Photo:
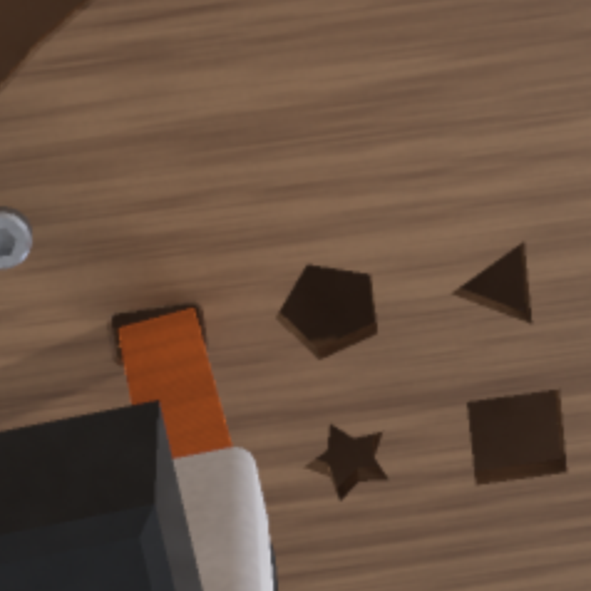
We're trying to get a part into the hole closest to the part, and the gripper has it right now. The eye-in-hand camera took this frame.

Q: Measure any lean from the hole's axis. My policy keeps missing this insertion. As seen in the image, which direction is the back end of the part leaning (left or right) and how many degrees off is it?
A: Right, 9 degrees

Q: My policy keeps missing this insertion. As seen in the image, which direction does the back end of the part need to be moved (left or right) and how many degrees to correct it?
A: Left, 9 degrees

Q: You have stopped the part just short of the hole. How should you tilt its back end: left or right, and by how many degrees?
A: Left, 9°

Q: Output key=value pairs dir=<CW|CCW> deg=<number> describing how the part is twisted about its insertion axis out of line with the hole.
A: dir=CCW deg=4

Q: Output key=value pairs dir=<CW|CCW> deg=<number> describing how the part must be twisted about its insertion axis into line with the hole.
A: dir=CW deg=4

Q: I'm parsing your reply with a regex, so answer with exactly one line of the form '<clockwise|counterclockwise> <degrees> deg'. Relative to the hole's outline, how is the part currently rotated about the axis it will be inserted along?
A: counterclockwise 4 deg

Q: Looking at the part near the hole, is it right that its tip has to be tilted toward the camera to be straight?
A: No

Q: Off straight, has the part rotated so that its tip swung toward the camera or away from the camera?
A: Toward the camera
